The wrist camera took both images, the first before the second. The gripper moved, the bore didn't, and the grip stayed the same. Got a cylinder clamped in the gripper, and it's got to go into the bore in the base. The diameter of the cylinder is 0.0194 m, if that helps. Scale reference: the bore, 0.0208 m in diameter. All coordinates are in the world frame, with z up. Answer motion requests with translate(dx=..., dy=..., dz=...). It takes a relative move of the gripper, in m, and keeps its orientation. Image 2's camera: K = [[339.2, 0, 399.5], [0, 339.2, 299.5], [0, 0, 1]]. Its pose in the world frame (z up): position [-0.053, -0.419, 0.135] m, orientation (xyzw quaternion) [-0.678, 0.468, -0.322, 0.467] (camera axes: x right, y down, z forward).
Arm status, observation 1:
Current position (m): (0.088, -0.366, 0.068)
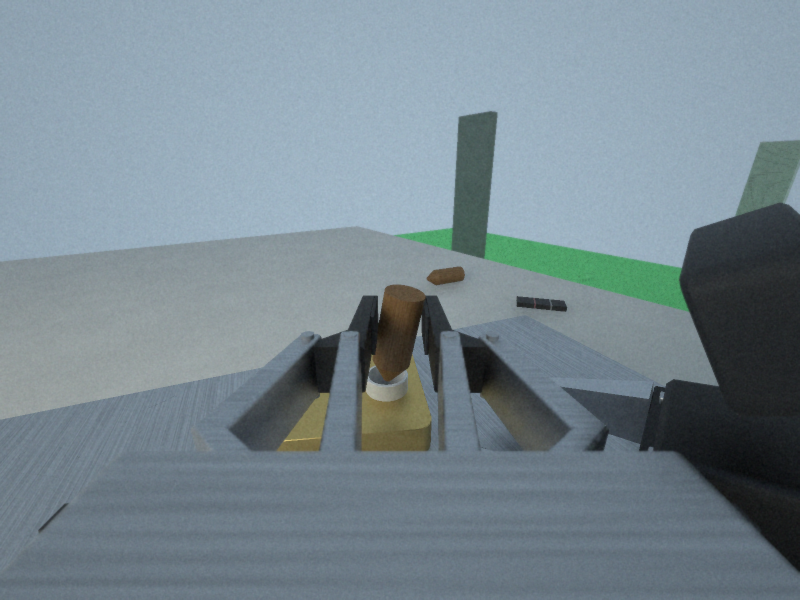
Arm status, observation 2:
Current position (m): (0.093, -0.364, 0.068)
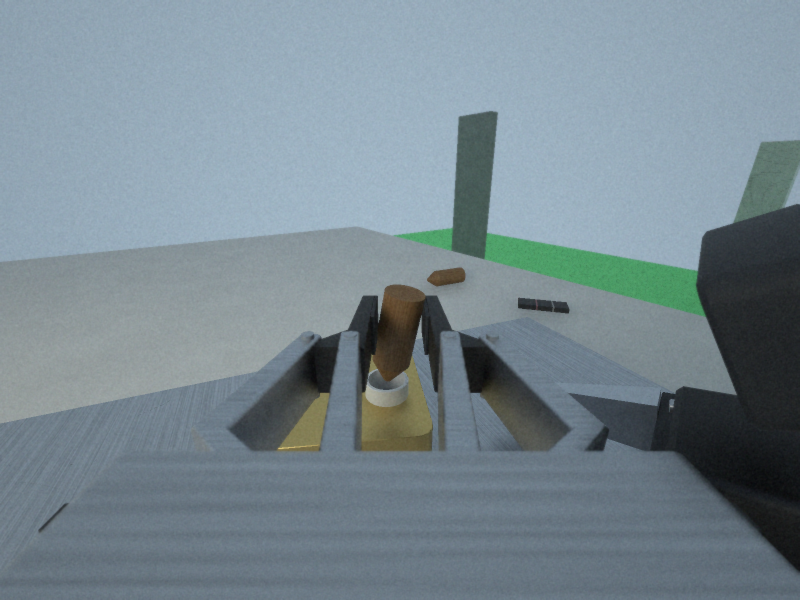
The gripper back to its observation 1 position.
translate(dx=-0.005, dy=-0.002, dz=0.000)
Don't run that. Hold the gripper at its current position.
translate(dx=0.000, dy=0.000, dz=0.000)
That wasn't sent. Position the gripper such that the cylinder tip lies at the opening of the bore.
translate(dx=0.009, dy=0.004, dz=-0.007)
